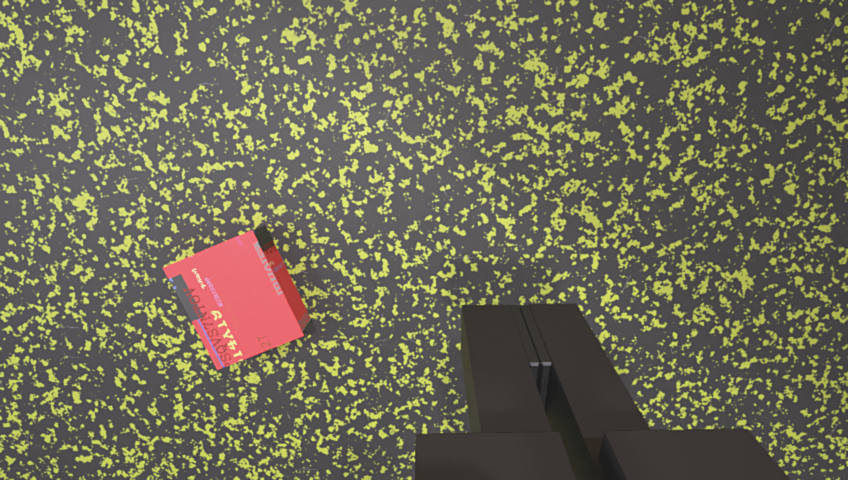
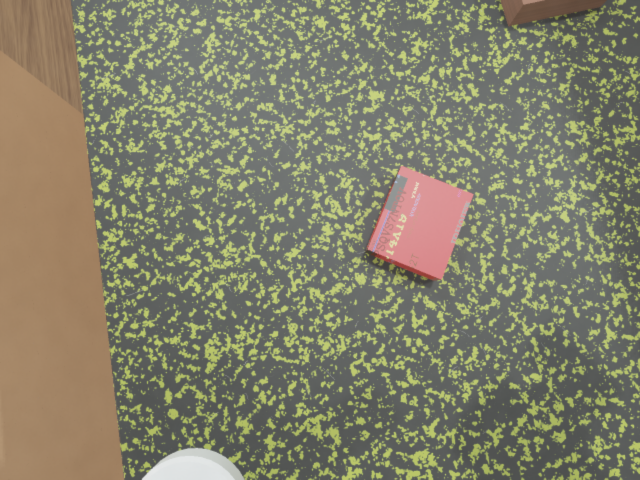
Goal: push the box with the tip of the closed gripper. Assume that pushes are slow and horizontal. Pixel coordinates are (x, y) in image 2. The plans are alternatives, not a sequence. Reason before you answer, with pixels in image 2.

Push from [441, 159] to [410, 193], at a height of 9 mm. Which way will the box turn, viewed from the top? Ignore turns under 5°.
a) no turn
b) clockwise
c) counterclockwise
Center of mass: [417, 224]
Looking along the push, its line passes 21 mm right of the center of mass.
Pushing on the right turns it counterclockwise.
Answer: c

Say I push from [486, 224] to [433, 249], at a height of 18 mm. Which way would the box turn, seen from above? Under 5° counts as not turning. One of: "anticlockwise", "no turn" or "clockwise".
Center of mass: [417, 224]
Looking along the push, its line passes 24 mm left of the center of mass.
Pushing on the left turns it clockwise.
Answer: clockwise

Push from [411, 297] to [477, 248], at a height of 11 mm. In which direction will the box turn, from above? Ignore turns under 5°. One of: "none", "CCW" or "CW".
Center of mass: [417, 224]
Looking along the push, its line passes 45 mm right of the center of mass.
Pushing on the right turns it counterclockwise.
Answer: CCW
